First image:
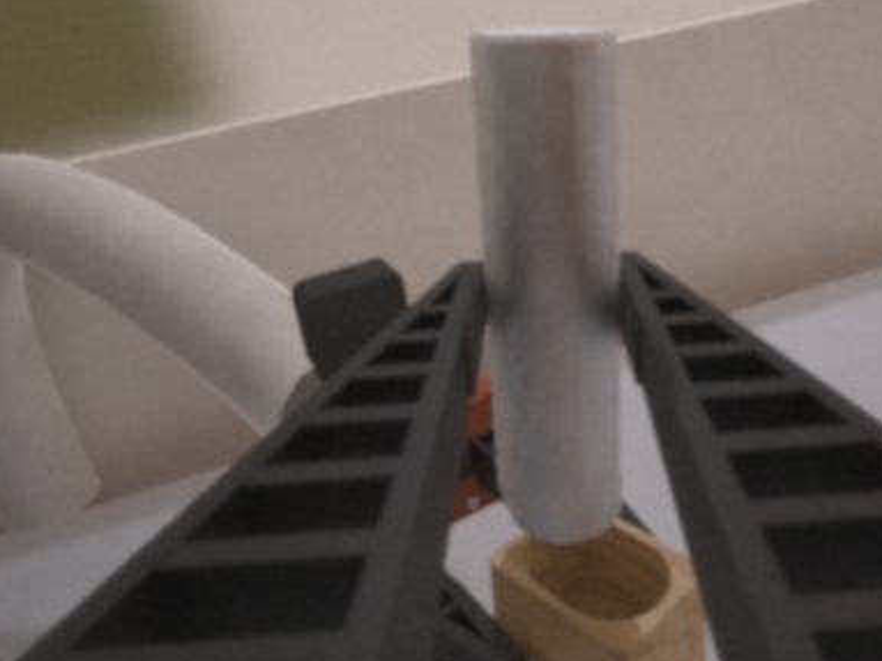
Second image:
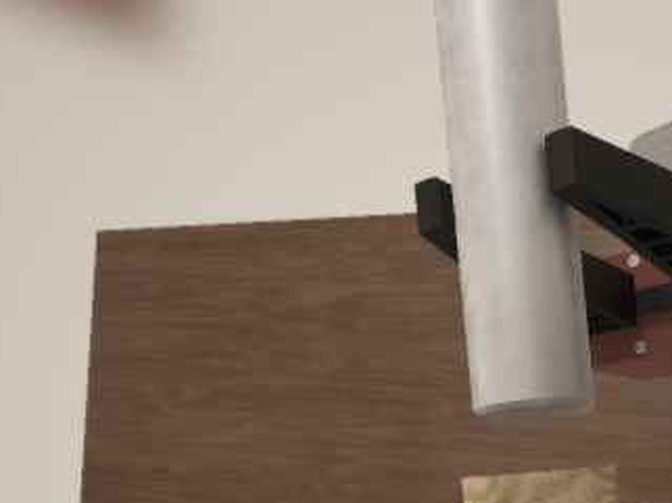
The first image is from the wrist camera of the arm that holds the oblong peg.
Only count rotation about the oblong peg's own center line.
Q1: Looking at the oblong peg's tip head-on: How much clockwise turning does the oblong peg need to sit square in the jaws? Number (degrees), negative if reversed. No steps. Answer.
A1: -16

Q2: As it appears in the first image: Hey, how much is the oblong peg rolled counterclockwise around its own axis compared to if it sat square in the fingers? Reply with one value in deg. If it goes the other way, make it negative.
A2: 16

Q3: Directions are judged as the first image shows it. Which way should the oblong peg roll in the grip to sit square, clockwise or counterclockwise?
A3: Clockwise

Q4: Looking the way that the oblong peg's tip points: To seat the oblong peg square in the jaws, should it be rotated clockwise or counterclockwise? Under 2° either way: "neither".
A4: Clockwise
